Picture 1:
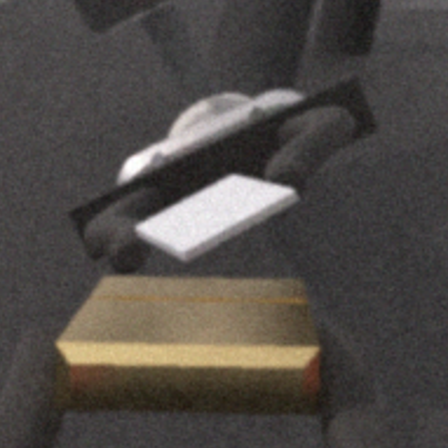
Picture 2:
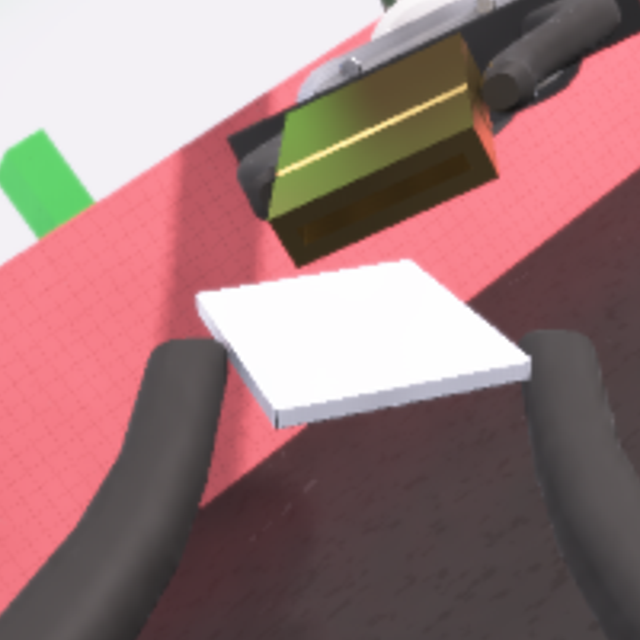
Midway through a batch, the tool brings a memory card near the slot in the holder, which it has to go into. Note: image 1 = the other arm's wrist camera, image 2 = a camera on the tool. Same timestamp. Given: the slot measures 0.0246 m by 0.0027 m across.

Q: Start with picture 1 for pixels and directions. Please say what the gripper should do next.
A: Swing the memory card's tail end 22 deg to the right, pivoting on its leading end. Turn it 26 deg anticlockwise, as seen from its tail end. Move the memory card 0.6 cm to the left and 0.7 cm toward the bottom of the picture. Then guide it straight in.
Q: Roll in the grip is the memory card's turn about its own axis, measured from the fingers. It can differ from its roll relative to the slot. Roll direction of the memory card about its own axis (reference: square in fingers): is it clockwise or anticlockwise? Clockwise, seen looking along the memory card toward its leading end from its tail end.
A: anticlockwise
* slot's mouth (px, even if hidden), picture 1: x=203, y=304
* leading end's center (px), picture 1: x=241, y=225
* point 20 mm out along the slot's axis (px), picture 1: x=208, y=278
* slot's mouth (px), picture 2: x=383, y=199
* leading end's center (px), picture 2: x=305, y=285
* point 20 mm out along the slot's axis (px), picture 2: x=382, y=270
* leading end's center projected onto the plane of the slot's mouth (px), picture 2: x=319, y=169
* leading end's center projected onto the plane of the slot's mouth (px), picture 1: x=239, y=256
